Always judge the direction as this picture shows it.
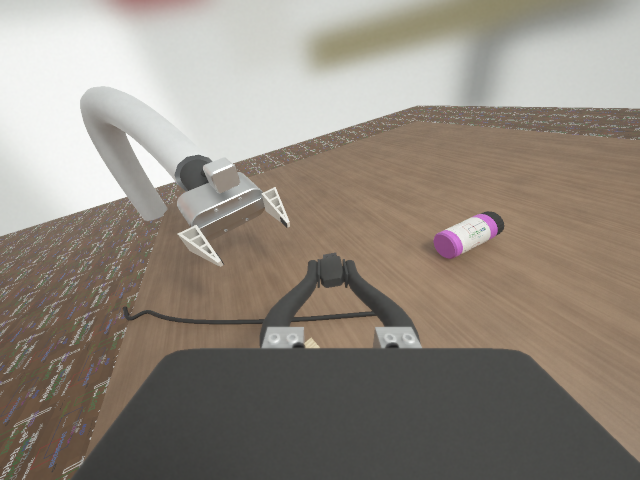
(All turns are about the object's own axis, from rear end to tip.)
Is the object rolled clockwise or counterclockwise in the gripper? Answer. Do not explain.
Counterclockwise
